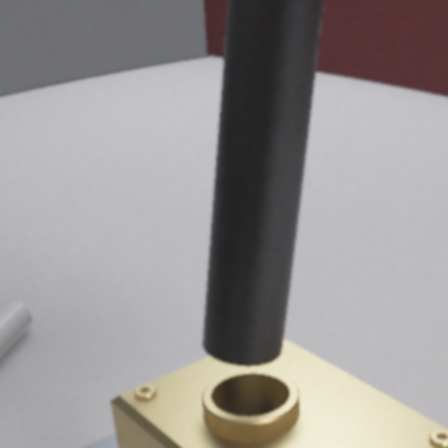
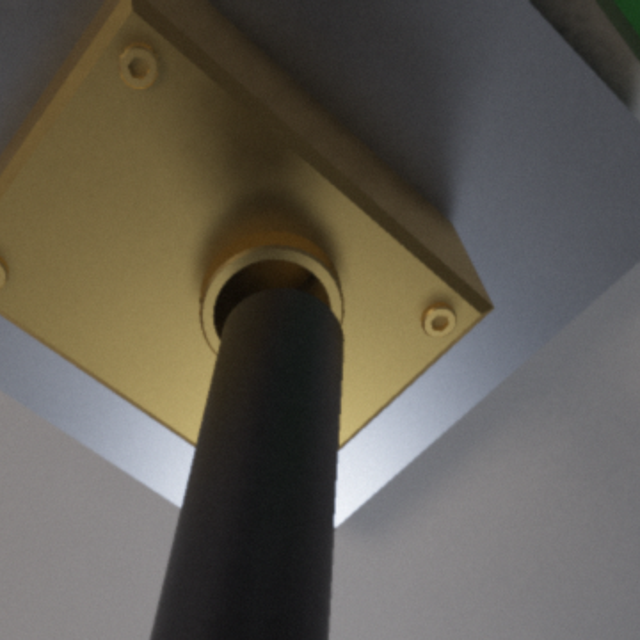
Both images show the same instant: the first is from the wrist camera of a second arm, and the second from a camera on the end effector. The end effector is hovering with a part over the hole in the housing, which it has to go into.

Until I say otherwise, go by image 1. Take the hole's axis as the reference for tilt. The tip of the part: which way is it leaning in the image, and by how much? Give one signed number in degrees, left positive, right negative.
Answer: 8°
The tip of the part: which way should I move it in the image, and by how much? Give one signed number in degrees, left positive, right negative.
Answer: -8°
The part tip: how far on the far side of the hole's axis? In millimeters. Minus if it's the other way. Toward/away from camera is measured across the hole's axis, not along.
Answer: -1.7
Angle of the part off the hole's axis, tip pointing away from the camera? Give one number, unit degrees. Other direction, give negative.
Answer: -1
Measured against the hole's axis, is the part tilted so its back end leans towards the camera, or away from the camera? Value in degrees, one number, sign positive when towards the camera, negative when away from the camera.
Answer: -1
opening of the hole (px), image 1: [250, 393]
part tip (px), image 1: [242, 346]
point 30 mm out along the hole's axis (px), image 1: [243, 246]
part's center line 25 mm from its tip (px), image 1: [255, 214]
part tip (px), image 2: [282, 344]
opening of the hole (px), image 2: [272, 315]
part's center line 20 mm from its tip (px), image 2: [268, 443]
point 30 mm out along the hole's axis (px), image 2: [286, 444]
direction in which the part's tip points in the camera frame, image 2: [0.14, -0.65, 0.75]
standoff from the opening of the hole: 11.4 mm
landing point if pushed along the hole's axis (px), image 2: [277, 301]
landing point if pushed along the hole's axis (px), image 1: [245, 399]
